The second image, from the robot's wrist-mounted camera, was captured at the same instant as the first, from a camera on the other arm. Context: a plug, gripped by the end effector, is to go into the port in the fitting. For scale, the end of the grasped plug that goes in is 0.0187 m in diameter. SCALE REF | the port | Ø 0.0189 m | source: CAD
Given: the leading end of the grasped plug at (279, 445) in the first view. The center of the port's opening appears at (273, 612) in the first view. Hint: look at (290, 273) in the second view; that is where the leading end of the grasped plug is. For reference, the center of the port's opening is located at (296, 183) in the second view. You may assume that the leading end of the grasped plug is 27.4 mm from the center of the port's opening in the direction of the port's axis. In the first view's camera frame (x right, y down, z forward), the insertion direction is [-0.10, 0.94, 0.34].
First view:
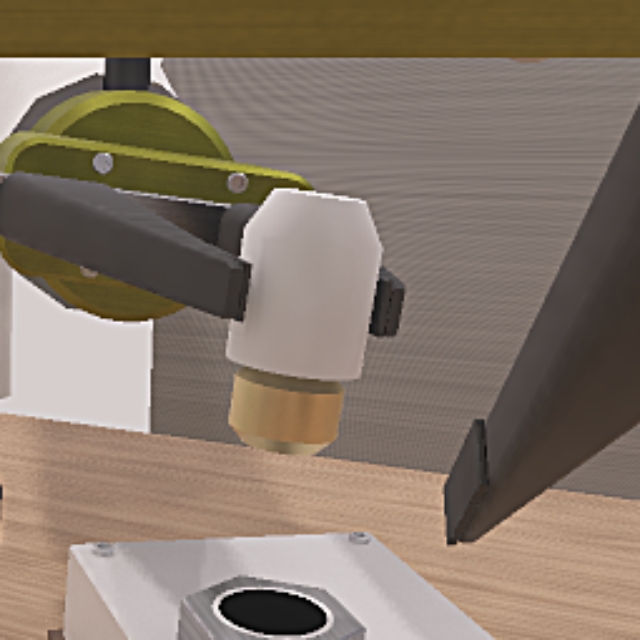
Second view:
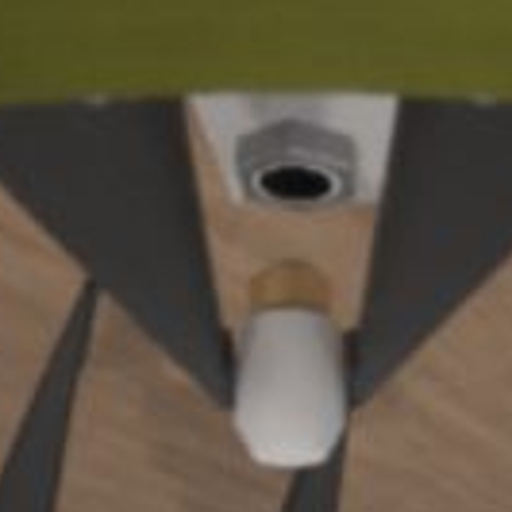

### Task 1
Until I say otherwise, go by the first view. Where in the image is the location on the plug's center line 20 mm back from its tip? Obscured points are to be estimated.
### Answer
(298, 329)

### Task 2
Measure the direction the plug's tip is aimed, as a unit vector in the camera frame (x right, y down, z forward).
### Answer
[-0.15, 0.95, 0.26]

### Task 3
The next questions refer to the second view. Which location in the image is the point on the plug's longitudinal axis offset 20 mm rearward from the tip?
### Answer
(290, 356)

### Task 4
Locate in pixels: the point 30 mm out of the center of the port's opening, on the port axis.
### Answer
(288, 297)

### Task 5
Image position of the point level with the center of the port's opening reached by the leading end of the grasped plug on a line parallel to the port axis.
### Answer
(297, 166)

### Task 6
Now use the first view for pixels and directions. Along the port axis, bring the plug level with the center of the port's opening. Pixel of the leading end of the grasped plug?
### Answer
(261, 591)

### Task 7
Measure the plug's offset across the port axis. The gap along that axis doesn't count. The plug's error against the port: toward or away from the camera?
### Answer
Away

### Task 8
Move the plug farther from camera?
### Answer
No

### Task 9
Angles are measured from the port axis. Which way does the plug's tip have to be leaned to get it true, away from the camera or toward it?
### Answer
Away

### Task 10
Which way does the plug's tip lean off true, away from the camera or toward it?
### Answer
Toward
